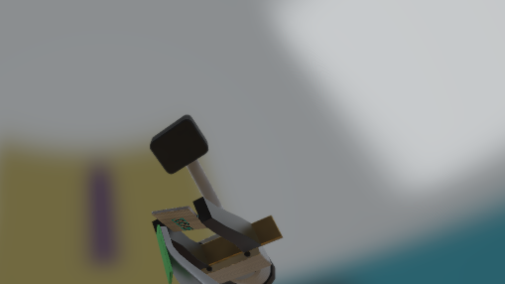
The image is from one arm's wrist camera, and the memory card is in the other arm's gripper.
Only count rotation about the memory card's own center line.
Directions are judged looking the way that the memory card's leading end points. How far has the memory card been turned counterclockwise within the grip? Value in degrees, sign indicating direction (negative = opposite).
20
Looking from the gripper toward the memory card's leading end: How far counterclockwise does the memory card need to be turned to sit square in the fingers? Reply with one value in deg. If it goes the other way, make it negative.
-20
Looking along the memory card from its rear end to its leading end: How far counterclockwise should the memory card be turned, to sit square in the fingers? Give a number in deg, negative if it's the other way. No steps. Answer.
-20
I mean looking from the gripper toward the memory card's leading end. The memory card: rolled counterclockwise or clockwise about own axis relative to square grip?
counterclockwise
